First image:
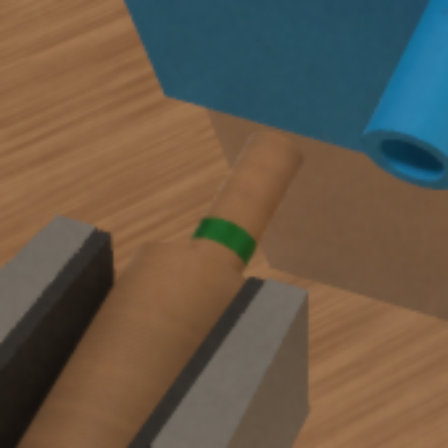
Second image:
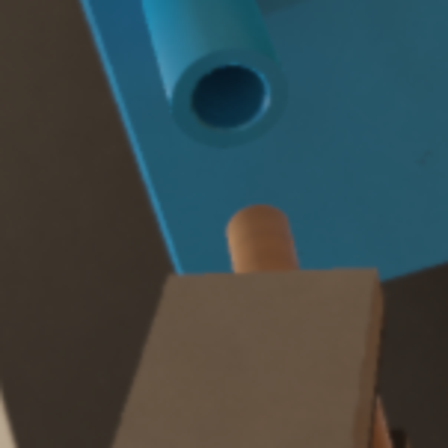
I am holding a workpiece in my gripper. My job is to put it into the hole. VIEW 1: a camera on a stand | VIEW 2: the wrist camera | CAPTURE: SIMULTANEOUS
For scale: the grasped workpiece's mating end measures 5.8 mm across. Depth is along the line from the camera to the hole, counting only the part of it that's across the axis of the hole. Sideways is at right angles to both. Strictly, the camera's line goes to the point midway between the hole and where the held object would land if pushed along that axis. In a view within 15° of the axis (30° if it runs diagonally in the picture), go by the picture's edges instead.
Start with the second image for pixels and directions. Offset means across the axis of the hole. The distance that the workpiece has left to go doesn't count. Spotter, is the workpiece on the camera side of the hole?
No
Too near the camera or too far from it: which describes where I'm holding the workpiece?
Too far from it.
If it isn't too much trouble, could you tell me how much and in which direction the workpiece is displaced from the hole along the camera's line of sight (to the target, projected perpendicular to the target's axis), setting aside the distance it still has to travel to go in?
12.6 mm away from the camera
